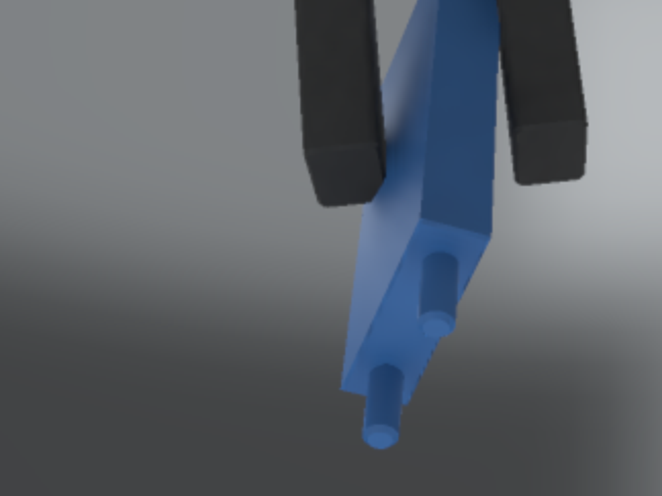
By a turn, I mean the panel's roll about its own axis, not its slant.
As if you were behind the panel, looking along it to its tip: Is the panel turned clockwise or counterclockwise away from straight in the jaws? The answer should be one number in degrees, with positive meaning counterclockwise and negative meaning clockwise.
23.4
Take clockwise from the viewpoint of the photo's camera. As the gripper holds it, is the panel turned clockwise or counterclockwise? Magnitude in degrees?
Clockwise, 23.4°
